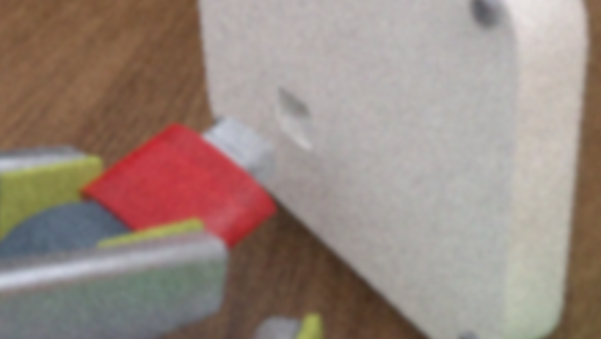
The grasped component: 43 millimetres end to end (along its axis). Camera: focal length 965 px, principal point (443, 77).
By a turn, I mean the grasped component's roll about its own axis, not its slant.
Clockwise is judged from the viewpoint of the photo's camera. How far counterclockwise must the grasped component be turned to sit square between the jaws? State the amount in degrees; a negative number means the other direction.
+13

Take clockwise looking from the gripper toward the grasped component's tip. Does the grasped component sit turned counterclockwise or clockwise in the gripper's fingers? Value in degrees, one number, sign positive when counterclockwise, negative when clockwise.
-13

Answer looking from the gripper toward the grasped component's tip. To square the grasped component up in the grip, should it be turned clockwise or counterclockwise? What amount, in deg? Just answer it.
Counterclockwise, 13°

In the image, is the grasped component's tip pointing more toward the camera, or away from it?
Away

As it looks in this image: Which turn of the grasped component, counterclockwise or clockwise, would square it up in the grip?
Counterclockwise
